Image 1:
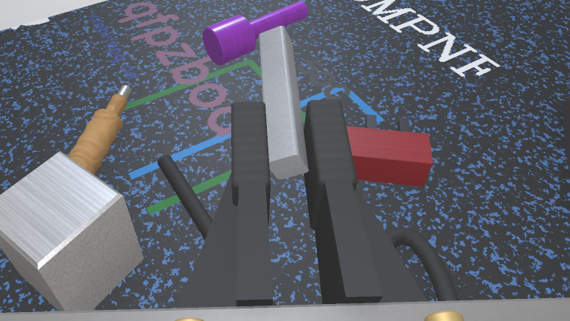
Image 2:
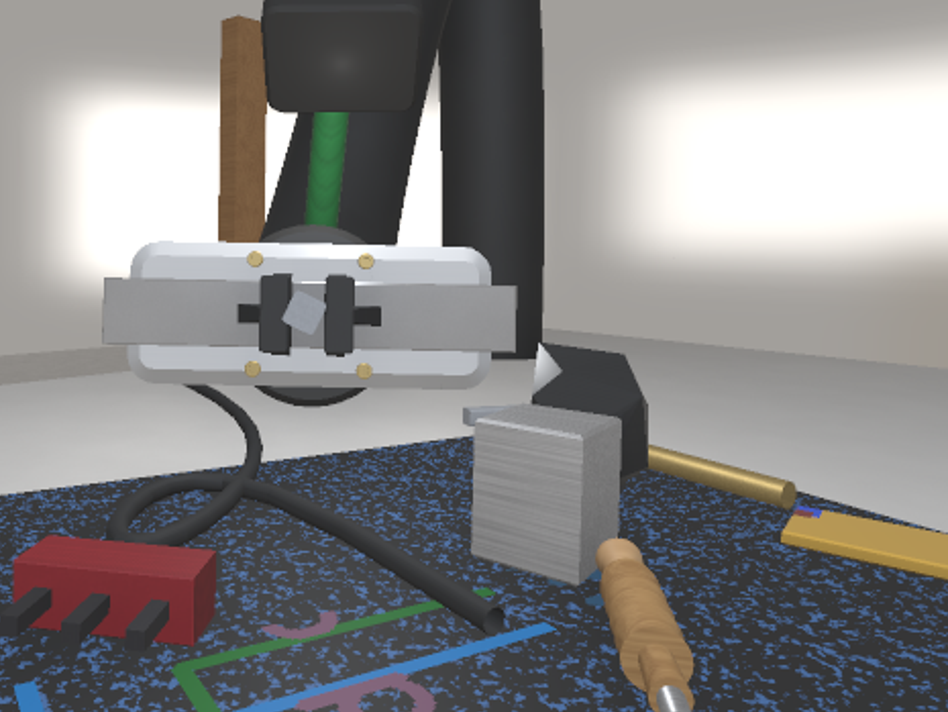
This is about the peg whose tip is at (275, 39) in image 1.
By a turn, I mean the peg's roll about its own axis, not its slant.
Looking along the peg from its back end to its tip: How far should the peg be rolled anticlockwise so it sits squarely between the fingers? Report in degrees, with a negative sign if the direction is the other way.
-24

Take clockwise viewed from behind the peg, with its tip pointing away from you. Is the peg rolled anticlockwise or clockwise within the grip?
Anticlockwise

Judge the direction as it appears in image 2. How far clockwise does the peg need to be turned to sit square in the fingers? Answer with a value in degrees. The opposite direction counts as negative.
-24

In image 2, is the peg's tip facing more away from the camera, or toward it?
Toward

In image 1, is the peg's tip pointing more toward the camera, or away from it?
Away

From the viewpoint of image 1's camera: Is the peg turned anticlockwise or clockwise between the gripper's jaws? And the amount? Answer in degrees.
24 deg anticlockwise
